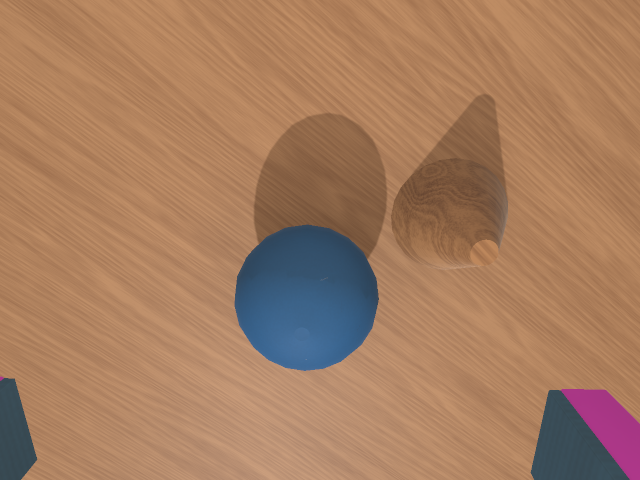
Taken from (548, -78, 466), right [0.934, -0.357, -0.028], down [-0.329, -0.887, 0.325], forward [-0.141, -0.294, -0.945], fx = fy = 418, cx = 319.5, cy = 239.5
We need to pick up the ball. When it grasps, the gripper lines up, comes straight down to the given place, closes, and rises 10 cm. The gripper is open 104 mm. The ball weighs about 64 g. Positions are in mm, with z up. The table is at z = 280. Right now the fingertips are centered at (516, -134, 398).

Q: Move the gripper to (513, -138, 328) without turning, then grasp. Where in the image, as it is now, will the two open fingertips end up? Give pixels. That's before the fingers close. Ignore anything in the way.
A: (159, 290) and (443, 295)

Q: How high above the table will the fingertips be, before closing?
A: 48 mm

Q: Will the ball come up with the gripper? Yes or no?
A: No
